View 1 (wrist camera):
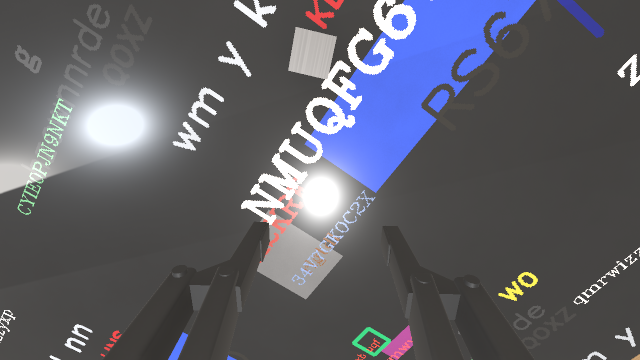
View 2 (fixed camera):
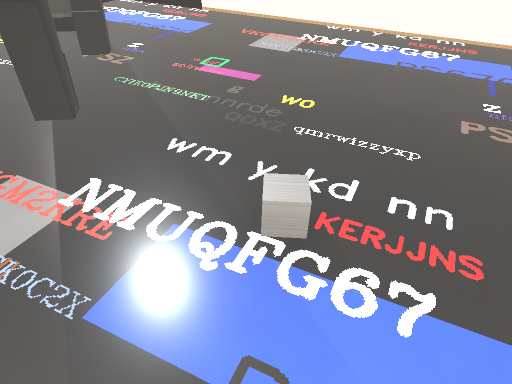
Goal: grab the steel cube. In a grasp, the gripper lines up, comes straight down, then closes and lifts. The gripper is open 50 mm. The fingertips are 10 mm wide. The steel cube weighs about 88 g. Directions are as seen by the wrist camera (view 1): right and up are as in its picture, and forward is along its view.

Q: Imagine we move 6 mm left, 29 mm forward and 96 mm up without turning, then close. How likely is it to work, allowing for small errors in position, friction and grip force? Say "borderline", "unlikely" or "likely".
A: borderline
